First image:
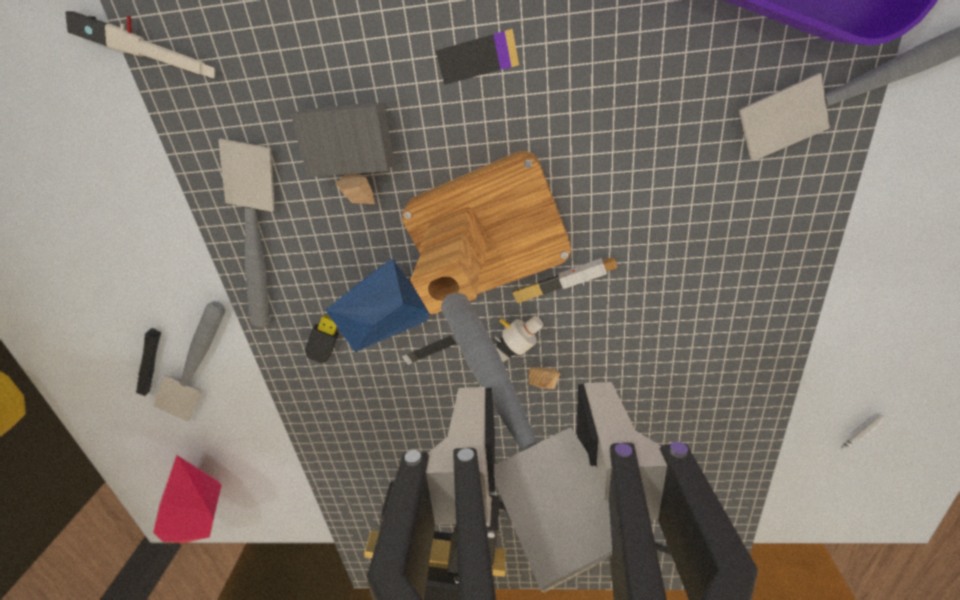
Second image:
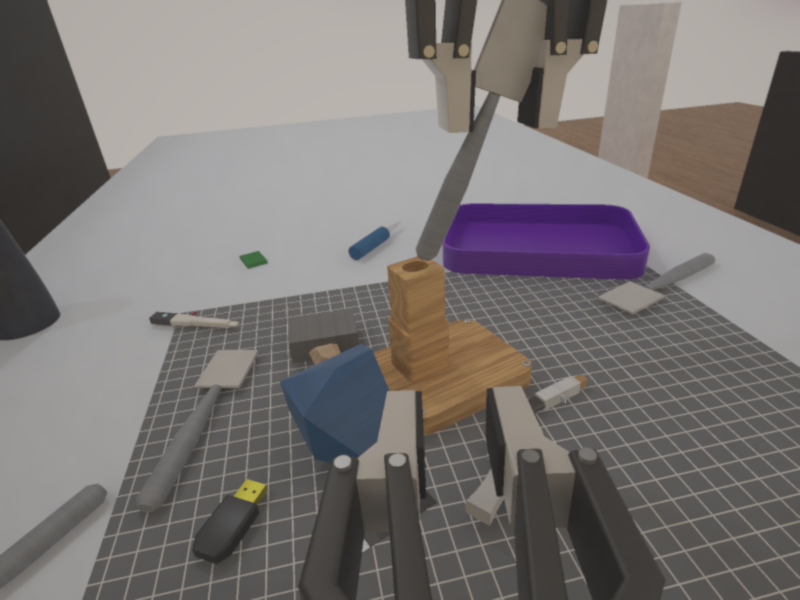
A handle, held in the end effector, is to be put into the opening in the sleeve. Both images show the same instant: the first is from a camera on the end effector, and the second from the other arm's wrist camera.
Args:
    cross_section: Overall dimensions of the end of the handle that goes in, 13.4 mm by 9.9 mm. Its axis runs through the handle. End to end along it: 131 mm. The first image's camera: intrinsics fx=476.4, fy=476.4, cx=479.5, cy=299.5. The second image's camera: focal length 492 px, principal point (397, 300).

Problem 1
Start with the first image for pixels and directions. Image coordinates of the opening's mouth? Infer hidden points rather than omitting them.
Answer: (443, 288)
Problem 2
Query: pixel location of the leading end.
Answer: (451, 298)
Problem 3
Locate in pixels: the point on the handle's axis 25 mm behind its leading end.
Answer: (468, 329)
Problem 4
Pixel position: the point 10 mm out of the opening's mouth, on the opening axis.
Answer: (440, 299)
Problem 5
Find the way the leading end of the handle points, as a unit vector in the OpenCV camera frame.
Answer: [-0.33, -0.54, 0.77]
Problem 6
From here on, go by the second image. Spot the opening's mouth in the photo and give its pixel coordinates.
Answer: (415, 266)
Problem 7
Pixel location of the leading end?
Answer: (423, 257)
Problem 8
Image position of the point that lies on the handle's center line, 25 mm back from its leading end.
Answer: (440, 218)
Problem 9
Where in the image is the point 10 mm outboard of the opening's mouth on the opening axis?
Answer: (414, 250)
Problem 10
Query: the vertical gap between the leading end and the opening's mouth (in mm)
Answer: 5.9
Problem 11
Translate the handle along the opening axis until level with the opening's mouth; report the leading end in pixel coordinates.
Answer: (424, 267)
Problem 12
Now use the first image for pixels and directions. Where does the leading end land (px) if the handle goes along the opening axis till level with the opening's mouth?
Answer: (453, 292)
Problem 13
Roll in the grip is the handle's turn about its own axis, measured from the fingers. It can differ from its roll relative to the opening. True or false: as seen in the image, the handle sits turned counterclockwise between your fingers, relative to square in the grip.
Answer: True
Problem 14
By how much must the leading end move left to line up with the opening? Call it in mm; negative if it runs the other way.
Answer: 5.1
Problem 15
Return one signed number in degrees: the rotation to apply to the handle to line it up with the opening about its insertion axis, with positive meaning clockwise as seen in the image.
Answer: -8
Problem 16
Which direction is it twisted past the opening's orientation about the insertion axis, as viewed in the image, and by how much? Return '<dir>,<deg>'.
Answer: clockwise,8
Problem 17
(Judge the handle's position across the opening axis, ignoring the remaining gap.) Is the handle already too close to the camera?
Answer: No
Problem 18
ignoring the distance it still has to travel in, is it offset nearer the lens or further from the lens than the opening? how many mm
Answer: further from the lens, 1.0 mm
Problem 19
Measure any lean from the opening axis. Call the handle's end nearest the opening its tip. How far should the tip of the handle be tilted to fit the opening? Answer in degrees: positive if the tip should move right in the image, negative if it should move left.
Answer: +23°
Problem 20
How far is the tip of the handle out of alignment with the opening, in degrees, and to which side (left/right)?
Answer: 23 degrees, left
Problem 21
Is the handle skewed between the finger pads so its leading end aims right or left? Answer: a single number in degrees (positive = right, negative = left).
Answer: -20
